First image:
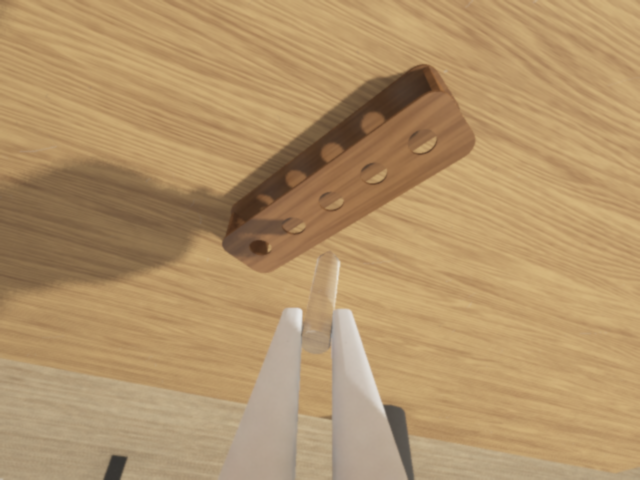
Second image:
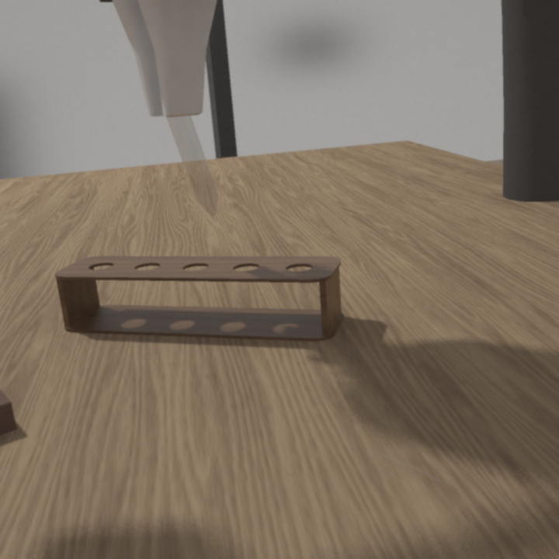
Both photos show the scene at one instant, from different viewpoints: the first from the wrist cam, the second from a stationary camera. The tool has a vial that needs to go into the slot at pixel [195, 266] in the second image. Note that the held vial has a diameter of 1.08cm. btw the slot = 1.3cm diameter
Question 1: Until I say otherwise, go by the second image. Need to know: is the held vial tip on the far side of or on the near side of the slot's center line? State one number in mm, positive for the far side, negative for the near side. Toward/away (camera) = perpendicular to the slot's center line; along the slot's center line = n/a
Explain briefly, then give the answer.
The second image: tip at (213, 214), slot at (195, 266)
The first image: tip at (329, 252), slot at (331, 201)
Let g be the gap along the axis, d the offset away from the second image's camera, and s the offset to the right in the second image
s ≈ 11.7 mm
In the second image it looks 24.4 mm out along the axis: 0.96 g + 0.26 d = 24.4
In the first image it looks -0.9 mm across the axis (right is positive): 0.89 d - 0.46 s = -0.9
Solving: g = 24.1 mm, d = 5.0 mm
Answer: 5.0

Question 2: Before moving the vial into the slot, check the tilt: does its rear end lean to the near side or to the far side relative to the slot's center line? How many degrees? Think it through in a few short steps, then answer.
If it were straight, the vial would be seen about 79° from end-on
It's seen about 67° from end-on
Its rear end leans 79 - 67 = 12° to the near side, so its tip points to the far side
Answer: 12 deg to the near side
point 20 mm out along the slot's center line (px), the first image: (331, 228)
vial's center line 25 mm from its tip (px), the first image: (325, 281)
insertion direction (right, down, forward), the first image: [0.01, -0.70, 0.71]
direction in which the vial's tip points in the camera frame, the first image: [0.10, -0.47, 0.88]
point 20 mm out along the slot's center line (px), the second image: (191, 227)
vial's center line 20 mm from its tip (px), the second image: (200, 178)
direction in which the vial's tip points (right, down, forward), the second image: [0.26, 0.83, 0.50]
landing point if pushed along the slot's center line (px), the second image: (218, 261)
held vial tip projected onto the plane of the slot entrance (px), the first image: (329, 220)
